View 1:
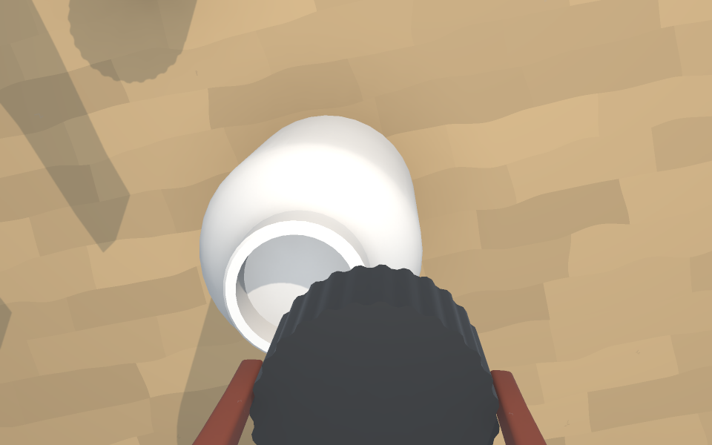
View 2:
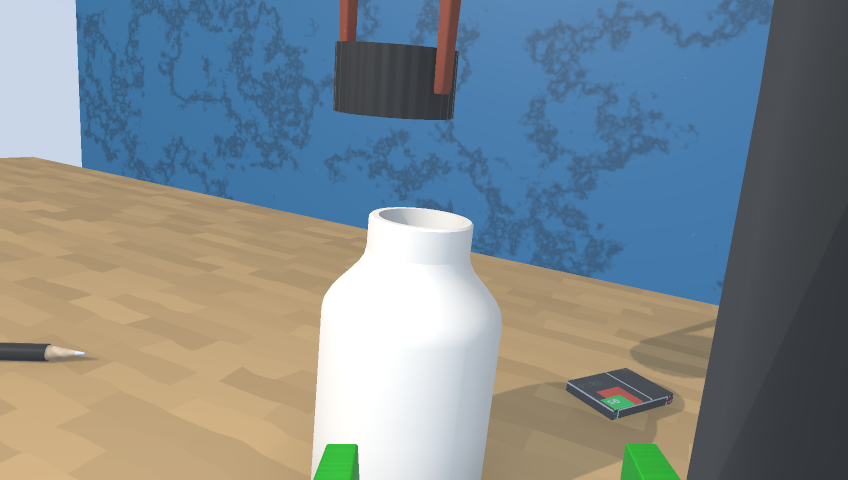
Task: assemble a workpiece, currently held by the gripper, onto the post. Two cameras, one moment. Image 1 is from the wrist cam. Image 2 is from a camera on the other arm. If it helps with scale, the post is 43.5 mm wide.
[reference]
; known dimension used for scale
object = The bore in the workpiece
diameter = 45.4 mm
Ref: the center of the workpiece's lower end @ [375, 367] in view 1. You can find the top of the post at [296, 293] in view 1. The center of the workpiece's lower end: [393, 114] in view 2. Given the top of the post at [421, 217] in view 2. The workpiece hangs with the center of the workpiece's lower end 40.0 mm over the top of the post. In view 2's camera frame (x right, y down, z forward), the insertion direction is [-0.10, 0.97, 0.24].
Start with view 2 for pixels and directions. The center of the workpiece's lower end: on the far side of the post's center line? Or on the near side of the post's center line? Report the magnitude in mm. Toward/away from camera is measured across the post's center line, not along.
19 mm to the far side
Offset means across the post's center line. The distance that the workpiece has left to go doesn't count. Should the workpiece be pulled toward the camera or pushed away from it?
pulled
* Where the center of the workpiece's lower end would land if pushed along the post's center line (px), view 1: [378, 307]
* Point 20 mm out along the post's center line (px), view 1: [287, 318]
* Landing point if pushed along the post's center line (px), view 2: [385, 205]
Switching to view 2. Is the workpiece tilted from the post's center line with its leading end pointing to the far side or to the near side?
Far side
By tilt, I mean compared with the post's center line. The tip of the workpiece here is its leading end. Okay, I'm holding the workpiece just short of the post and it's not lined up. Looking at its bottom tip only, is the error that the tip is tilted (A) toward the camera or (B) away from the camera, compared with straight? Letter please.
B
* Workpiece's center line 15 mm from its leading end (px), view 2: [395, 77]
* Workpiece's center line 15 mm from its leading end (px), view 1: [374, 394]
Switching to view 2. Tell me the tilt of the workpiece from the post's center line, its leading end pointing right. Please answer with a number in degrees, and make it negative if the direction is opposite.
1
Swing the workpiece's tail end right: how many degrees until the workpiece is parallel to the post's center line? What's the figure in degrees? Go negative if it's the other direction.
1
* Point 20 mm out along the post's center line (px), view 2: [426, 169]
